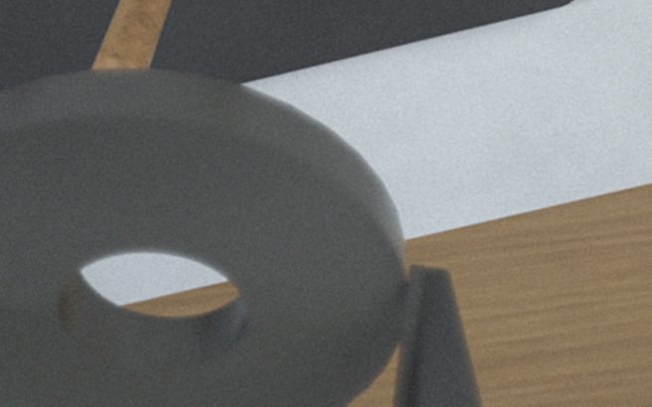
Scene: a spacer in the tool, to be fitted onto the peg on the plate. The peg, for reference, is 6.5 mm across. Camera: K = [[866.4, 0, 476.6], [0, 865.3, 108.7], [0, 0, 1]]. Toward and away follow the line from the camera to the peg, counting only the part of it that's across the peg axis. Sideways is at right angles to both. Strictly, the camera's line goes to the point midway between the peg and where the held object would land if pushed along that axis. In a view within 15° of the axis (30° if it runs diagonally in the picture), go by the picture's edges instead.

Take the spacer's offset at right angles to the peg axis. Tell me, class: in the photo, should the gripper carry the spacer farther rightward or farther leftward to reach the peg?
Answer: It should carry it farther leftward.

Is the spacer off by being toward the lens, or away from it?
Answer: Toward the lens, 7.2 mm.
